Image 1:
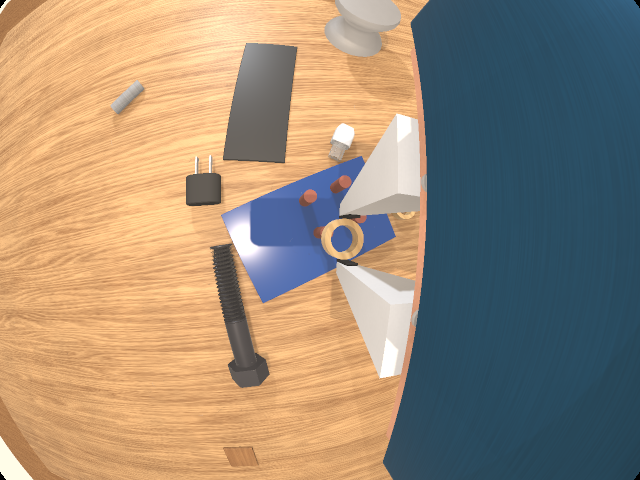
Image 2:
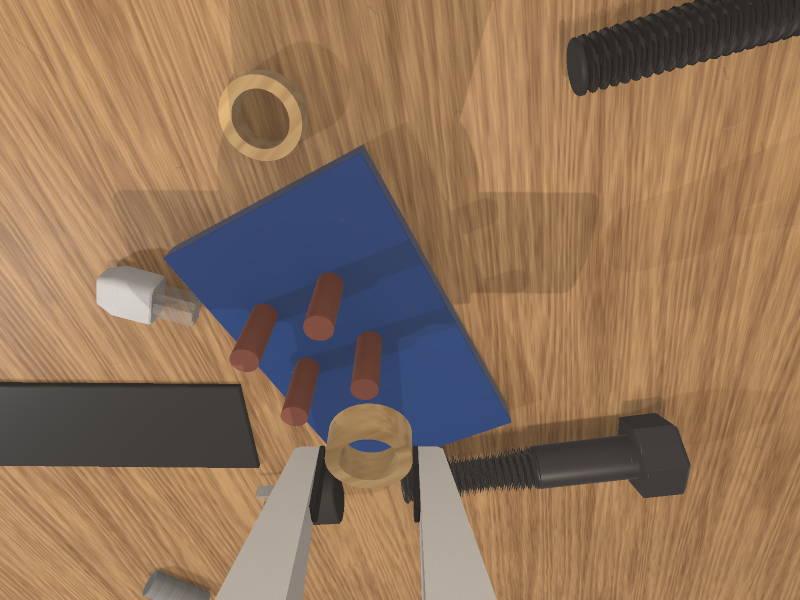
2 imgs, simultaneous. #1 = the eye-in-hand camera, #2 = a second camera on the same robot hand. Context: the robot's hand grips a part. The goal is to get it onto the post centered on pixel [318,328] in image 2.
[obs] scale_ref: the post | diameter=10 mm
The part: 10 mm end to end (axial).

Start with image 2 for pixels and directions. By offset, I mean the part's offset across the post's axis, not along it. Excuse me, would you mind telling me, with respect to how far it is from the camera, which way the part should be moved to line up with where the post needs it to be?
Nearer the camera

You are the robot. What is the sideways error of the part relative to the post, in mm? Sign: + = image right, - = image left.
+21.4 mm
